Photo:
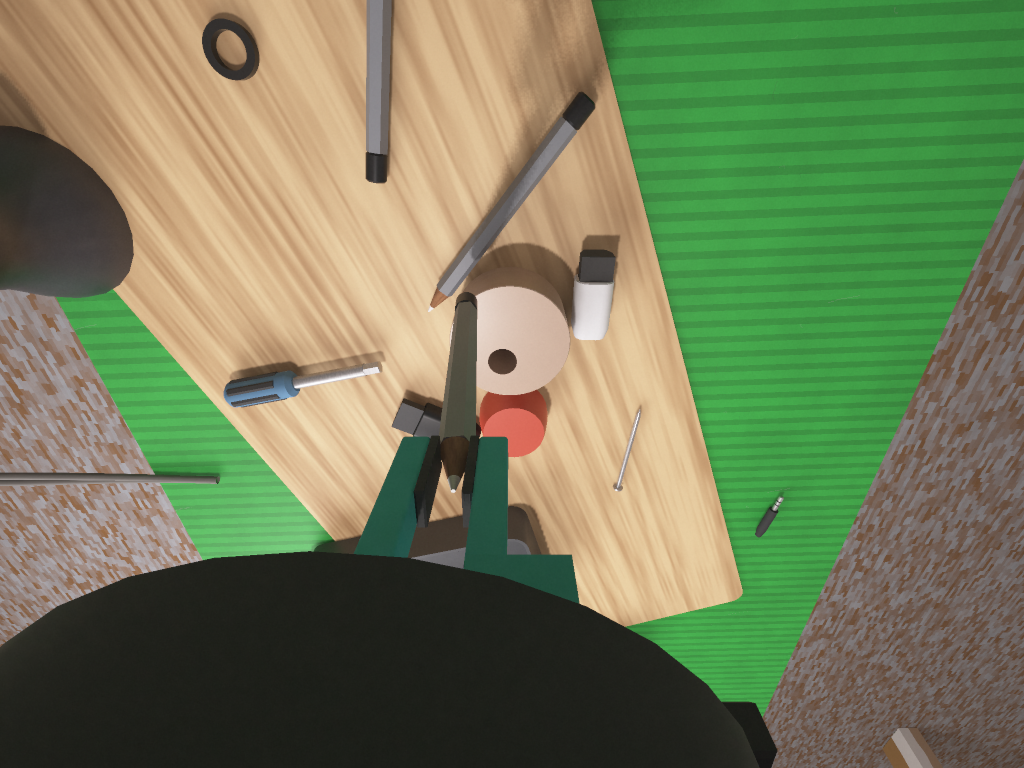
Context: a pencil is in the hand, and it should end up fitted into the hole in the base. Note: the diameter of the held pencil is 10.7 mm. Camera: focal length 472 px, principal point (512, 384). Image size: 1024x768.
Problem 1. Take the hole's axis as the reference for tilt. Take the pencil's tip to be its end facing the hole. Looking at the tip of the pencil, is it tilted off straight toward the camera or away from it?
Away
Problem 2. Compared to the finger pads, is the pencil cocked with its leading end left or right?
left
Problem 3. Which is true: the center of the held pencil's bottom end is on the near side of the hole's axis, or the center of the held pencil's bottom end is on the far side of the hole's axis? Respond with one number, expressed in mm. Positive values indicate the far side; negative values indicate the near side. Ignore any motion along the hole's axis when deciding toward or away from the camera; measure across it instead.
-37
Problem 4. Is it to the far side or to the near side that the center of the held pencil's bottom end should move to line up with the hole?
far side
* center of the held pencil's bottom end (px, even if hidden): (466, 301)
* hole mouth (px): (502, 361)
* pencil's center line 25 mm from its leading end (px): (465, 320)
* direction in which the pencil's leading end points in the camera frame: [-0.06, -0.49, 0.87]
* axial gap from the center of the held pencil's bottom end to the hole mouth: 11 mm
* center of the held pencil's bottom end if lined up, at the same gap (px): (502, 371)
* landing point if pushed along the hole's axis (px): (468, 293)
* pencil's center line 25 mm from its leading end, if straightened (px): (462, 321)
